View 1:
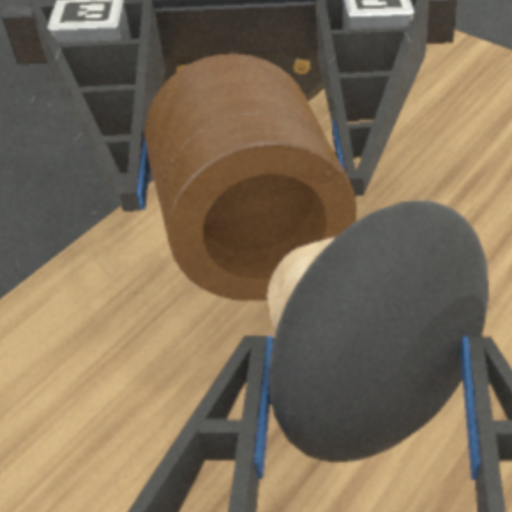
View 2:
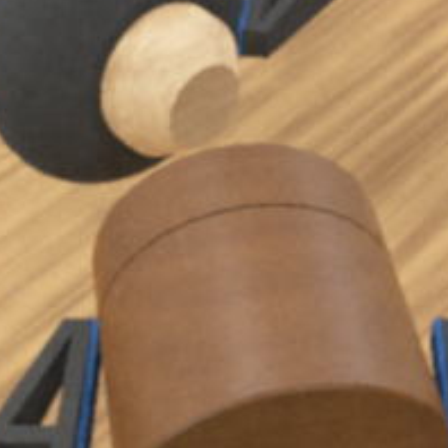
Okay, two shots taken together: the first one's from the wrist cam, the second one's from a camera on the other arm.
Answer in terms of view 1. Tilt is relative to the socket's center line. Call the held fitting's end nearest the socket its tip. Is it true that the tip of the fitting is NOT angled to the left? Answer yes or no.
no

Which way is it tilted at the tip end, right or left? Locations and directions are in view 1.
left

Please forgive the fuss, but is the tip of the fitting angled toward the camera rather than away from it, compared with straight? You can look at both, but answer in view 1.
Yes

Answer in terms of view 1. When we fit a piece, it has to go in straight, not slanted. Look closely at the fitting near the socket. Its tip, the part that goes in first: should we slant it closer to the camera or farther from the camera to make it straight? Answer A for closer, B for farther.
B

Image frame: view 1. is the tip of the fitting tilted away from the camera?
no

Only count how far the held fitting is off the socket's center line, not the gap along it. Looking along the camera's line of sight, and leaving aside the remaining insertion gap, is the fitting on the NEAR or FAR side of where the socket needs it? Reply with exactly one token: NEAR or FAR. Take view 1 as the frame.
NEAR

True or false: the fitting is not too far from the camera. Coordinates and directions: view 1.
True
